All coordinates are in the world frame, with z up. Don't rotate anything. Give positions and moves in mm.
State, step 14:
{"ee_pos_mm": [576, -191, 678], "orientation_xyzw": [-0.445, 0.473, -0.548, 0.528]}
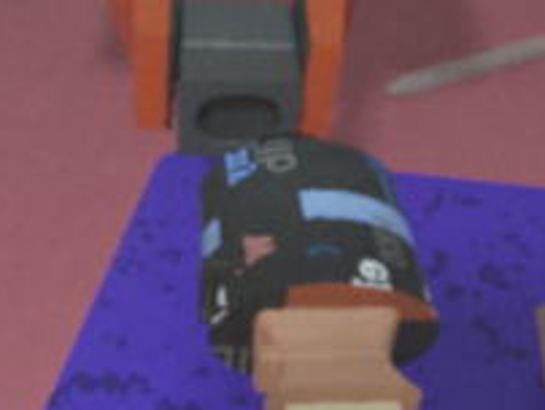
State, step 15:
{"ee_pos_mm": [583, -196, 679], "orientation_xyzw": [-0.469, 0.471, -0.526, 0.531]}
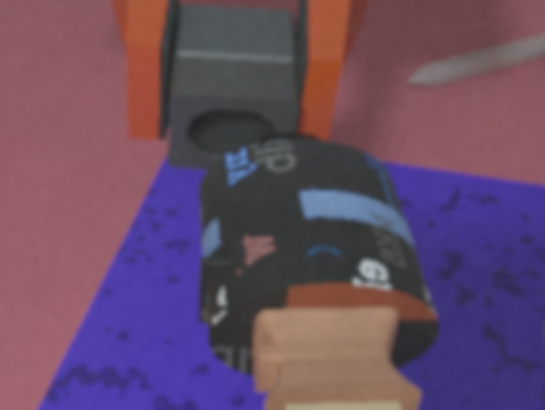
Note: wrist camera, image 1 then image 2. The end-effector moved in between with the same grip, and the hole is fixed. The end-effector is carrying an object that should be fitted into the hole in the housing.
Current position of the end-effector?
[583, -196, 679]
